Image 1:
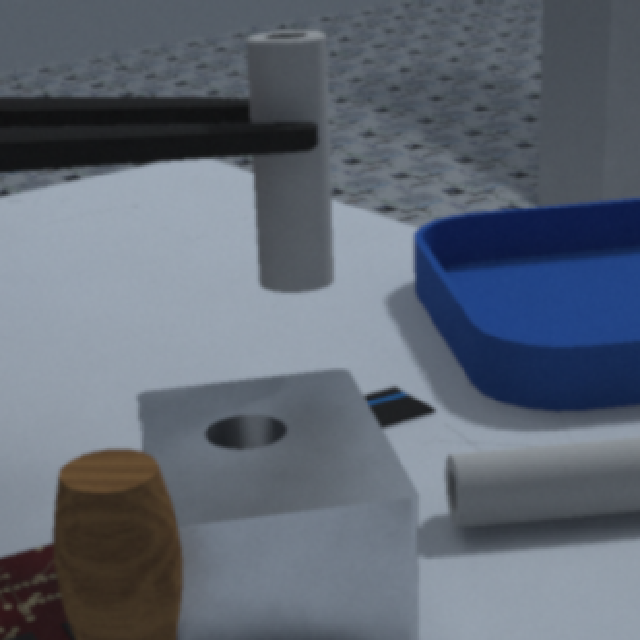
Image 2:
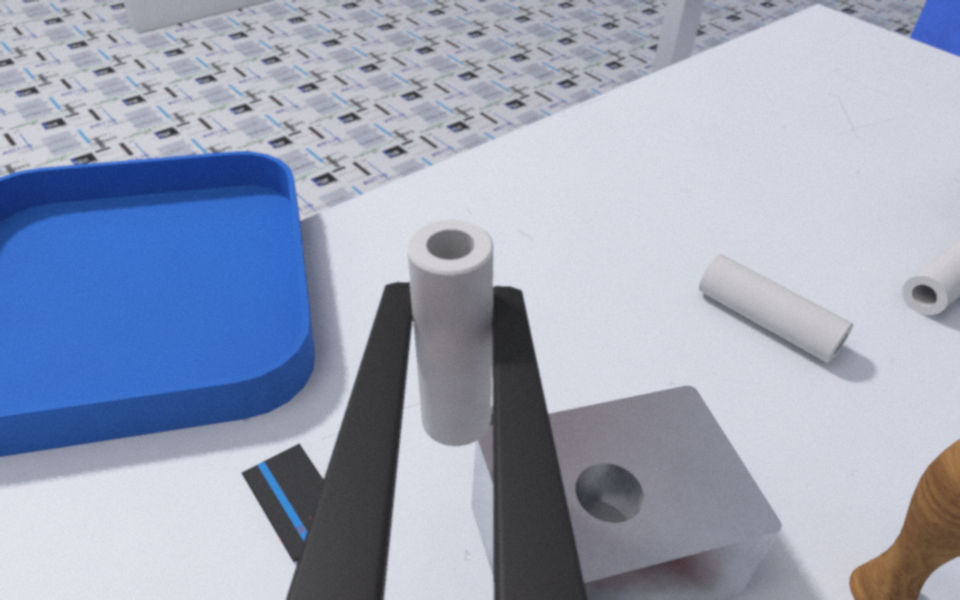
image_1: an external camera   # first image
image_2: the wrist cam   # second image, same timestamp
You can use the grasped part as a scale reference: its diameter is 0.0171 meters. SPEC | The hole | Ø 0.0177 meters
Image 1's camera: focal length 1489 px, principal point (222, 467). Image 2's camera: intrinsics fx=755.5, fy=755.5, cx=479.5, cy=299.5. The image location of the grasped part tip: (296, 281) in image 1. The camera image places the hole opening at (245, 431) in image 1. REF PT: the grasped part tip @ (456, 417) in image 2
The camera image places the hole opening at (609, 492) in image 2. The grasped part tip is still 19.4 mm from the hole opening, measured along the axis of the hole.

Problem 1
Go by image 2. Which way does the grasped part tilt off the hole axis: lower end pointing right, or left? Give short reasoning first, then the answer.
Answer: Lower end at (456, 417)
50 mm back along its center line: (451, 262)
If it were straight, that would be at (462, 263)
The difference has a component of 11.0 px left
At about 4.93 px/mm, that's 11.0 / 4.93 = 2.2 mm
Its top leans asin(2.2 / 50) = 3° that way, so its lower end points right
Final answer: Right
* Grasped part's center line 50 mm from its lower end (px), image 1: (286, 58)
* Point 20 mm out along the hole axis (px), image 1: (239, 343)
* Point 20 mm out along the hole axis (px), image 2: (623, 445)
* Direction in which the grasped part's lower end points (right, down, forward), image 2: [0.00, 0.73, 0.68]
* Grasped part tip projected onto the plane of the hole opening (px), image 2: (454, 463)
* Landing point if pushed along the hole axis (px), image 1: (300, 360)
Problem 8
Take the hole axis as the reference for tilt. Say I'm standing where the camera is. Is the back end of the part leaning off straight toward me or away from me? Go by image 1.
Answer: Away
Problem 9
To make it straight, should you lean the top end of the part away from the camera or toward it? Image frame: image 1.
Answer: toward
